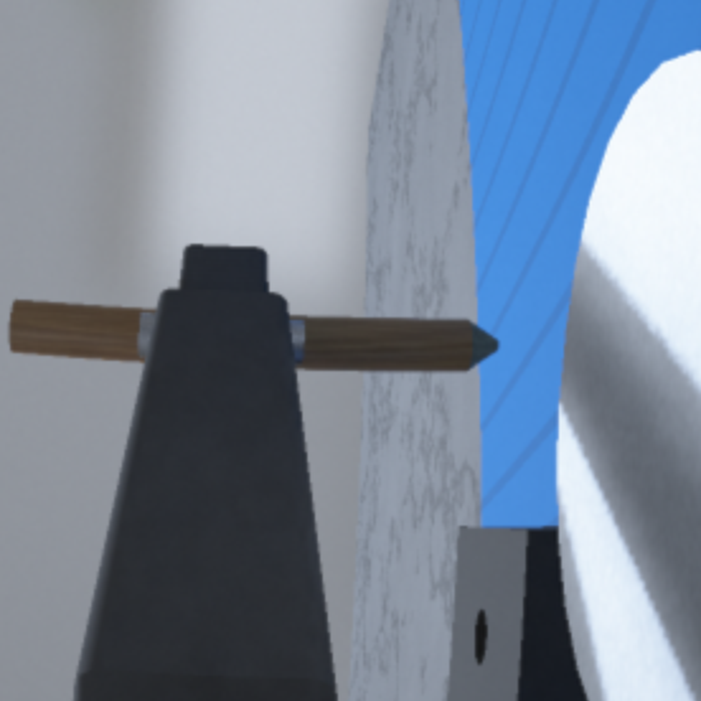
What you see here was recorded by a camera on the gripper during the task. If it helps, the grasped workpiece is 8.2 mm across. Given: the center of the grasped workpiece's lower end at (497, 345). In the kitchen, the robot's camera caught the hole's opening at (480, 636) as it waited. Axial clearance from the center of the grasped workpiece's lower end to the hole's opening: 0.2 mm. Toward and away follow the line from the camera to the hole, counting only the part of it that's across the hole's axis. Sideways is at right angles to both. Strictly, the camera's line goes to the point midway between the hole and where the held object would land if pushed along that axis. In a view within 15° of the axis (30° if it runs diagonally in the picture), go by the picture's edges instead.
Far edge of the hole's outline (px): (474, 632)
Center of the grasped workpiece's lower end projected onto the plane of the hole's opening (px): (498, 345)
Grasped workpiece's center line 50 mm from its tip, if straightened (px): (165, 325)

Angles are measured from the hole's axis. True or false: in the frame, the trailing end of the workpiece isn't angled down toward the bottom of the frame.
False

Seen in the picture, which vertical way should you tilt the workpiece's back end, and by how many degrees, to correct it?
Up, 2°

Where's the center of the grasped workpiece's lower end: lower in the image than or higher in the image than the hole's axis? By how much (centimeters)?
Higher, 4.49 cm
